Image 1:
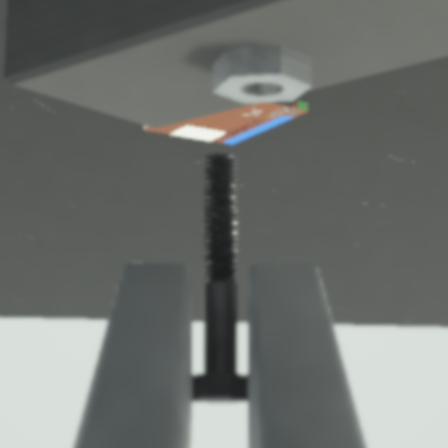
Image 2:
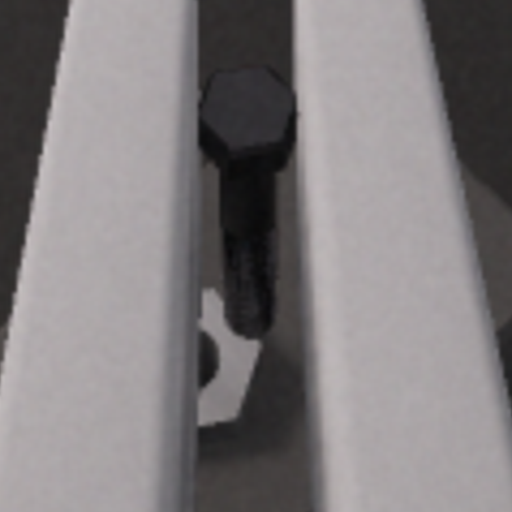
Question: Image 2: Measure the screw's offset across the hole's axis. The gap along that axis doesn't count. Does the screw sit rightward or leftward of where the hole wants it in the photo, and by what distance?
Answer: Rightward, 5 mm
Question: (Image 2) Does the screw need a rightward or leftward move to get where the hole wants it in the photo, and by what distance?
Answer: Leftward, 5 mm
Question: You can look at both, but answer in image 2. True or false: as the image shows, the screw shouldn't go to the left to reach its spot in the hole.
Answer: False
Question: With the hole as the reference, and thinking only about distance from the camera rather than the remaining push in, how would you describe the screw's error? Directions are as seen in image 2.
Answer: Closer to the camera than the target
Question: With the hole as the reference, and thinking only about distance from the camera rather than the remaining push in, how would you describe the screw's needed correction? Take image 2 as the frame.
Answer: Further from the camera
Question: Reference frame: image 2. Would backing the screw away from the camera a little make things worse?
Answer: No
